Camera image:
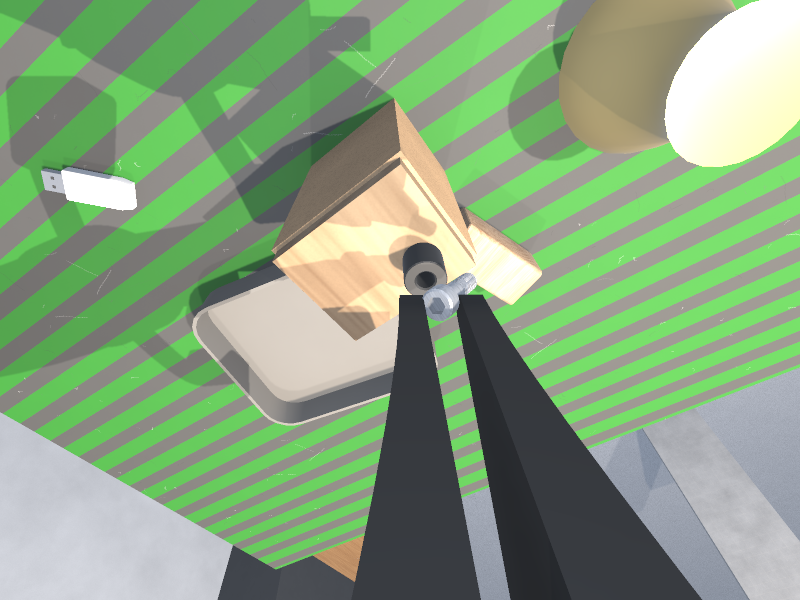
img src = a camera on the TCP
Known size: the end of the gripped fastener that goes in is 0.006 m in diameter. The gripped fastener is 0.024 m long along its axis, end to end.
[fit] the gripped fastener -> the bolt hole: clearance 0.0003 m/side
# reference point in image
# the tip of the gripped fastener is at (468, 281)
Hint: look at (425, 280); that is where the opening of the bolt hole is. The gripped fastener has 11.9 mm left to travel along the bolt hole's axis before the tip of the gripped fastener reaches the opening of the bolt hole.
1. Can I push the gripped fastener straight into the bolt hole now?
No. Tilt the gripped fastener's back end 27° right and 21° farther from the camera, pivoting on its tip. Move the gripped fastener 14 mm left and 3 mm farther from the camera. Then guide it straight in.
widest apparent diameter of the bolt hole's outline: 19 px
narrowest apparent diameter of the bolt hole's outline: 16 px
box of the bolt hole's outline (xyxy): [416, 272, 435, 288]
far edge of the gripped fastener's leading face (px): (469, 290)
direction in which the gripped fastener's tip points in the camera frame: [0.49, -0.31, 0.82]
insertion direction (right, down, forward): [-0.03, -0.55, 0.83]
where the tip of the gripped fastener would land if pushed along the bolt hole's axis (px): (462, 263)
